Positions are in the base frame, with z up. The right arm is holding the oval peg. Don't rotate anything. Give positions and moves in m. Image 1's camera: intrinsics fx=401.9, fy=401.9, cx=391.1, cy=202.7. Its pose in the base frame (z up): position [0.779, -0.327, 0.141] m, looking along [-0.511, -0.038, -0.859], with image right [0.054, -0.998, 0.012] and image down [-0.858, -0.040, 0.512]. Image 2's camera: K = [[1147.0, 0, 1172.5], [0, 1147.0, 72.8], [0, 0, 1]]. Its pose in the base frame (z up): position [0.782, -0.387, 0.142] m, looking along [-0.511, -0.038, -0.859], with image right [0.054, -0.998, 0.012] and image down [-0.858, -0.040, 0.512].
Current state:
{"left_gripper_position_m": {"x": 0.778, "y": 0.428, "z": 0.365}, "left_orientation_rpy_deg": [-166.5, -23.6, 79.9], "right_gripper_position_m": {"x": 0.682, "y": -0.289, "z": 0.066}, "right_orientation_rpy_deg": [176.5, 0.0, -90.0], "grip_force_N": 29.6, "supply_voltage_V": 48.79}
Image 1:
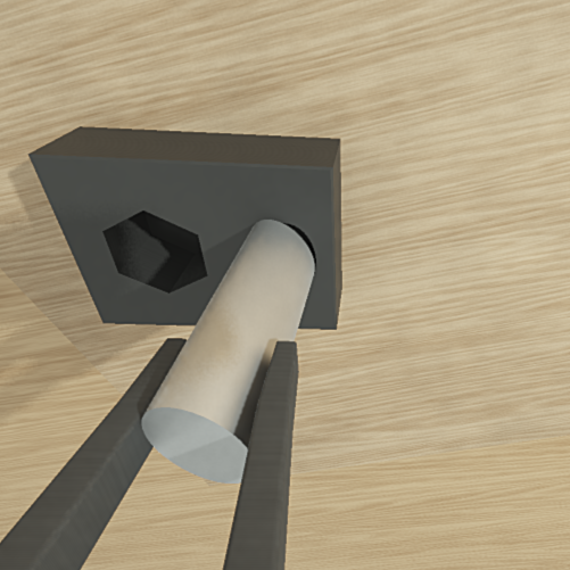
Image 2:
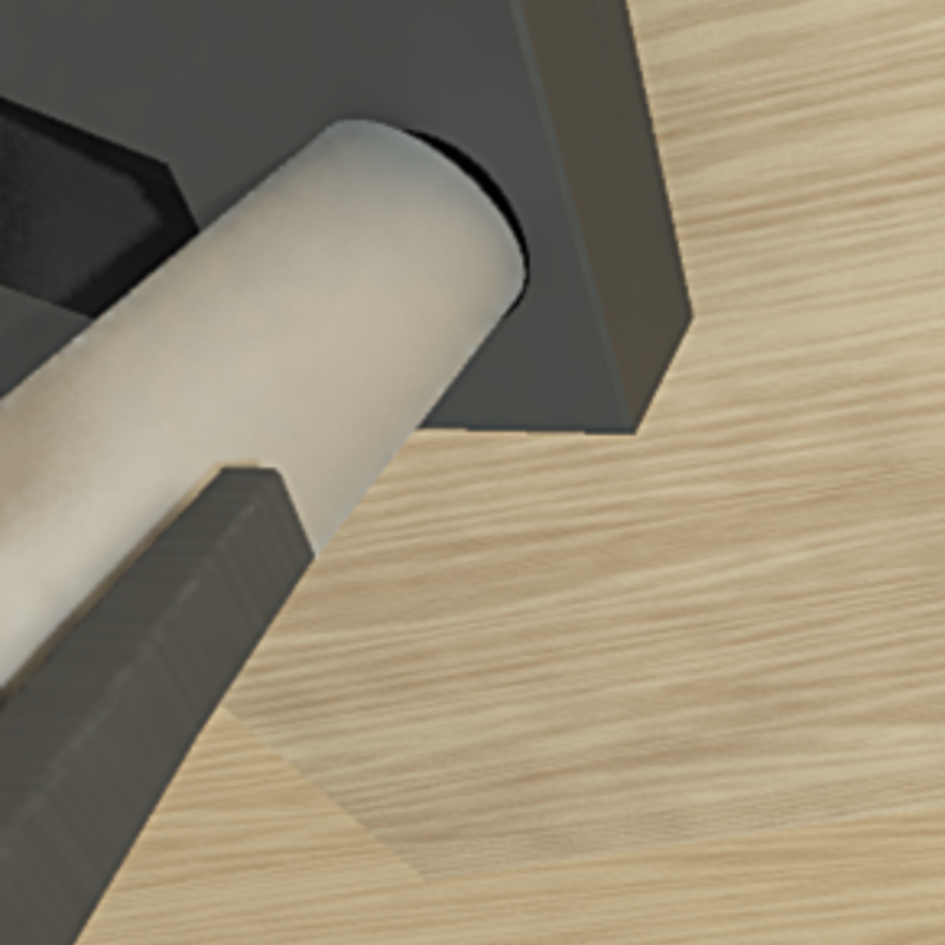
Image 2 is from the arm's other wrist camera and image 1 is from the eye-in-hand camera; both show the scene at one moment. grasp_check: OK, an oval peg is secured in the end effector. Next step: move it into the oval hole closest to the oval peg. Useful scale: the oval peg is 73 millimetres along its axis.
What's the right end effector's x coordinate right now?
0.682 m
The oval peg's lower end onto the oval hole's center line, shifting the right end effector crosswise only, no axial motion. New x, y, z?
{"x": 0.679, "y": -0.291, "z": 0.066}
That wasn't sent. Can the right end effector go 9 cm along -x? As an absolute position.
{"x": 0.592, "y": -0.289, "z": 0.066}
